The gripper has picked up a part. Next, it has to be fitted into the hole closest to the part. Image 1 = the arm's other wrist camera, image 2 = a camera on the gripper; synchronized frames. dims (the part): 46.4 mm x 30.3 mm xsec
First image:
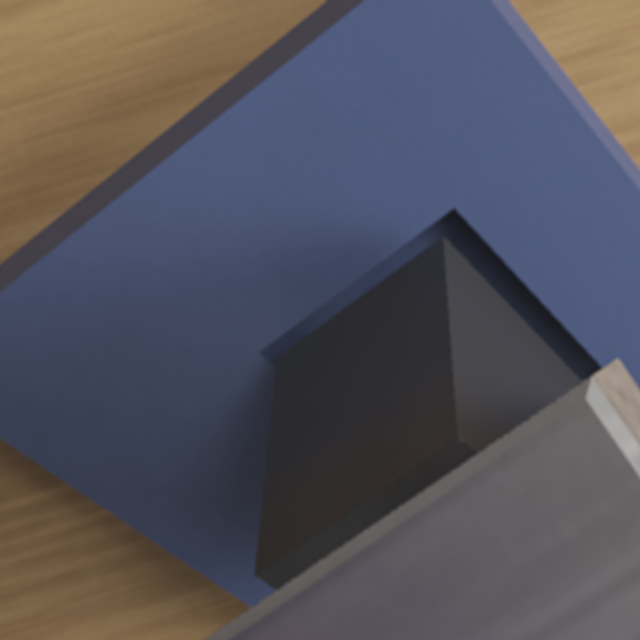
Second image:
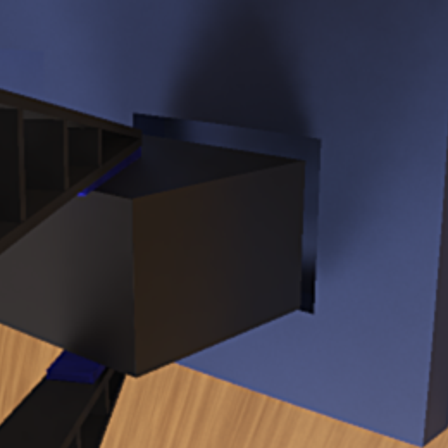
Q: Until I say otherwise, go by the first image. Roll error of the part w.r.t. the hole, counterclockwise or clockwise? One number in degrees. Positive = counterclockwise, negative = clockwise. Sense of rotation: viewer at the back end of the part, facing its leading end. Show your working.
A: Across its leading end, its midline runs from (392, 455) to (549, 347)
Matched to the hole, that would run from (392, 455) to (549, 347)
So it's rolled about 0°
Answer: 0

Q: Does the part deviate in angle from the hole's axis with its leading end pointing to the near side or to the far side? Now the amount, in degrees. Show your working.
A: Leading end at (469, 402)
10 mm back along its center line: (473, 441)
If it were straight, that would be at (473, 441)
The difference has a component of 0.2 px to the far side
At about 5.59 px/mm, that's 0.2 / 5.59 = 0.0 mm
Its back end leans asin(0.0 / 10) = 0° that way
Answer: 0 degrees

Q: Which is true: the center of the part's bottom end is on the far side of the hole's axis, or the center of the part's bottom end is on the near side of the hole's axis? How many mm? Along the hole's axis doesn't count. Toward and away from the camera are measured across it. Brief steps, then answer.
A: The first image: leading end at (469, 402), hole at (477, 398)
The second image: leading end at (213, 216), hole at (218, 207)
Let g be the gap along the axis, d the offset away from the first image's camera, and s the offset to the right in the first image
s ≈ -1.2 mm
In the first image it looks 0.4 mm out along the axis: 0.57 g + 0.82 d = 0.4
In the second image it looks 1.6 mm across the axis (down is positive): -0.83 d + 0.56 s = 1.6
Solving: g = 4.6 mm, d = -2.7 mm
Answer: 2.7 mm to the near side

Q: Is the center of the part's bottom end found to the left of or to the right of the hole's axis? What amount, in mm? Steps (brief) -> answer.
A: Leading end at (469, 402), hole at (477, 398)
Gap along the axis ≈ 4.6 mm
Pushed straight in, it lands at (468, 385)
Its miss has a component of 7.7 px left
Scale that way ≈ 6.65 px/mm
Offset = 7.7 / 6.65 = 1.2 mm
Answer: 1.2 mm left
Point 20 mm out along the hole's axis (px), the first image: (485, 478)
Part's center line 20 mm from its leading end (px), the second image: (146, 234)
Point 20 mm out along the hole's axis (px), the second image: (152, 225)
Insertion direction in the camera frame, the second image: [0.58, -0.21, 0.79]
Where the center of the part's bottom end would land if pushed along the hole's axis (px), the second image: (227, 212)

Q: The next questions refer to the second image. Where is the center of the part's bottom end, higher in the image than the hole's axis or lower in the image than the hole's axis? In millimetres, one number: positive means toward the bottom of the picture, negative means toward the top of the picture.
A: +1.6

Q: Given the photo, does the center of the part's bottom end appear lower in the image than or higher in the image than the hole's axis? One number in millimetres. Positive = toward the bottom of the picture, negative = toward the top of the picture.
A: +1.6
